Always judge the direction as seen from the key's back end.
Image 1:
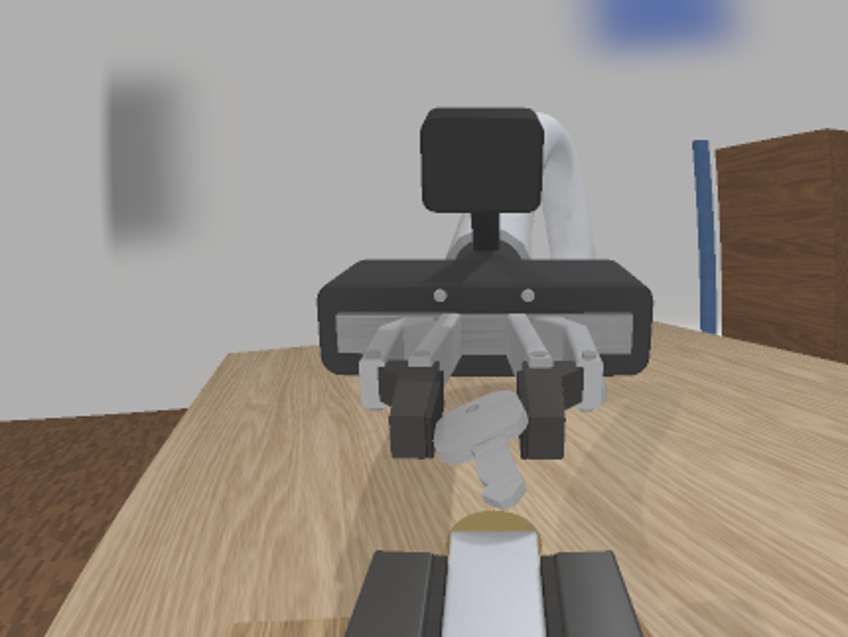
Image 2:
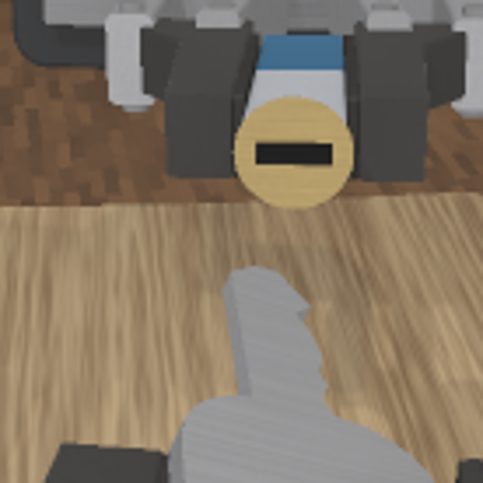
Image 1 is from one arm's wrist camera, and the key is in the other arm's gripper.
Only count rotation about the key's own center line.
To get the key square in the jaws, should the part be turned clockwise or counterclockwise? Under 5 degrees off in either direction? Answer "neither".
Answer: Counterclockwise

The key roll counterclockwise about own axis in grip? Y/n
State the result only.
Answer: No

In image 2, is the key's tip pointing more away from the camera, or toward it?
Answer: Away
